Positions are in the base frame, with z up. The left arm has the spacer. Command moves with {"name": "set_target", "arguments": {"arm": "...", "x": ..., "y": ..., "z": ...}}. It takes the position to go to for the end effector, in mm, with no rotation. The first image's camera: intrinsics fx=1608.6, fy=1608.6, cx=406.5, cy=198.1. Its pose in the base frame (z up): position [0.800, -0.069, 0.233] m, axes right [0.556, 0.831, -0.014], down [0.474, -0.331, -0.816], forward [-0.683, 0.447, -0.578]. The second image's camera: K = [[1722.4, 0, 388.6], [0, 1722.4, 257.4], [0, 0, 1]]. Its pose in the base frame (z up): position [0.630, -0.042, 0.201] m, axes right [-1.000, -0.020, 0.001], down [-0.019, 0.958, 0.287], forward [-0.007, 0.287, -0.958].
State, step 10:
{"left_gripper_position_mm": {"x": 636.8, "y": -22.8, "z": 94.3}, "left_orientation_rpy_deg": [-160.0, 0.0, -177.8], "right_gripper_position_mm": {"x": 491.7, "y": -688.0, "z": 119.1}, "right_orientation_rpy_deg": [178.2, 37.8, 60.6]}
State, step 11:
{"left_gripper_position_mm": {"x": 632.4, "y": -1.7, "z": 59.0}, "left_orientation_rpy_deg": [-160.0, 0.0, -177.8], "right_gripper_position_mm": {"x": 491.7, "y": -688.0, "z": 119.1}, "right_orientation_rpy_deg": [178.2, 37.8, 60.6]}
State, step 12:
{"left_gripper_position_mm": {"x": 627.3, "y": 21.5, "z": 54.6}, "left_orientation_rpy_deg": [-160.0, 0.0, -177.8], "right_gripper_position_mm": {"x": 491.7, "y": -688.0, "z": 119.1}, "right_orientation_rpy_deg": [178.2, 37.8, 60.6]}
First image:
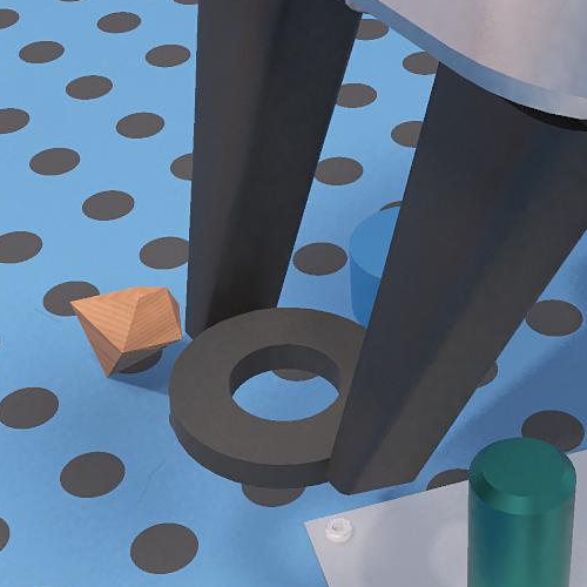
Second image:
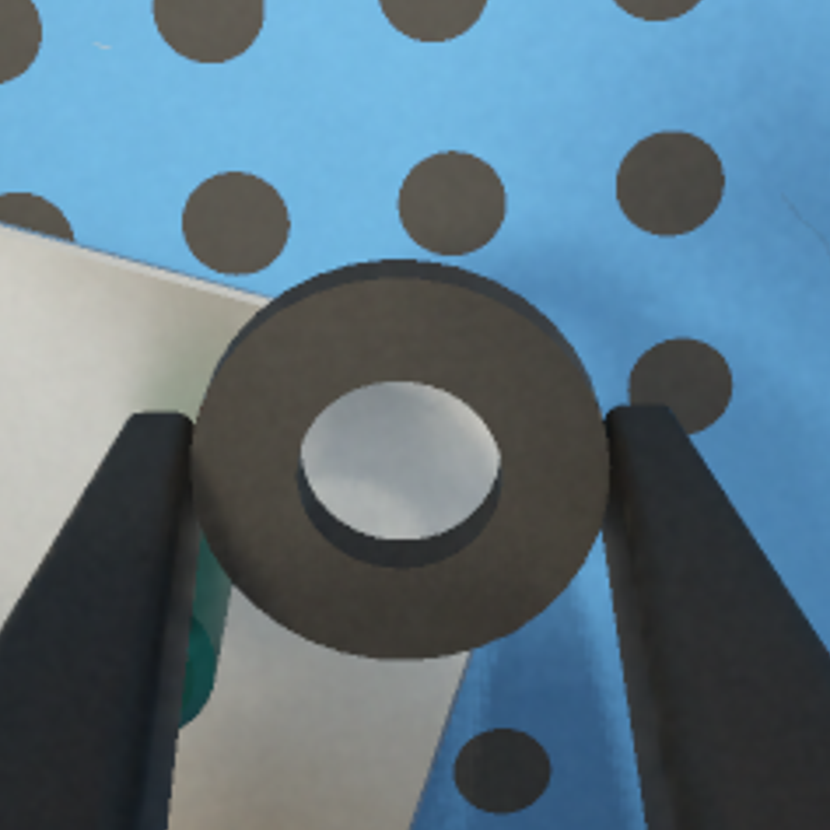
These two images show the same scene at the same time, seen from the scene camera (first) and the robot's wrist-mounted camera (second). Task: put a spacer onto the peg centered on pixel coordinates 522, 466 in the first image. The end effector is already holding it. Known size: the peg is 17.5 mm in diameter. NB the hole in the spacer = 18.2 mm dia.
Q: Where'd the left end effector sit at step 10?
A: {"x": 636.8, "y": -22.8, "z": 94.3}
